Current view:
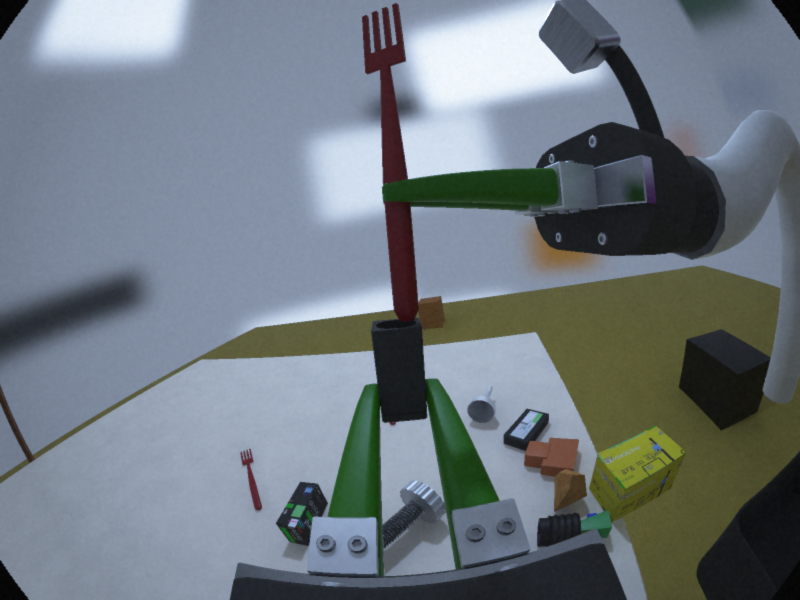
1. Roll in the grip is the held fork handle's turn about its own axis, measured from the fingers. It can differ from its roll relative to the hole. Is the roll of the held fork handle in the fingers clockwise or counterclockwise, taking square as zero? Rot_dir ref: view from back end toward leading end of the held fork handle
Clockwise
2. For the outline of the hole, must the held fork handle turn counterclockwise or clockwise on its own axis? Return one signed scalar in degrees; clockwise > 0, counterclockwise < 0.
-28
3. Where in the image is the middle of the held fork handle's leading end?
(406, 319)
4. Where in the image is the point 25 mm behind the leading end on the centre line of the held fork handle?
(401, 255)
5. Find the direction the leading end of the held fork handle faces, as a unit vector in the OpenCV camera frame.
[0.08, 0.98, 0.17]
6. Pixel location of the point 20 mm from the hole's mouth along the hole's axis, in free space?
(391, 272)
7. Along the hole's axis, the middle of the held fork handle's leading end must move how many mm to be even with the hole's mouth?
1.2 mm
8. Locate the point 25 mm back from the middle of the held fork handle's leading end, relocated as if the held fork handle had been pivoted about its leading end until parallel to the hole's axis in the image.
(401, 255)
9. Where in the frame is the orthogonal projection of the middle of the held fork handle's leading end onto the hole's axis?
(395, 320)
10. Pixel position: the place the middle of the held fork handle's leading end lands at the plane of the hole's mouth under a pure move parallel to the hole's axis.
(407, 322)
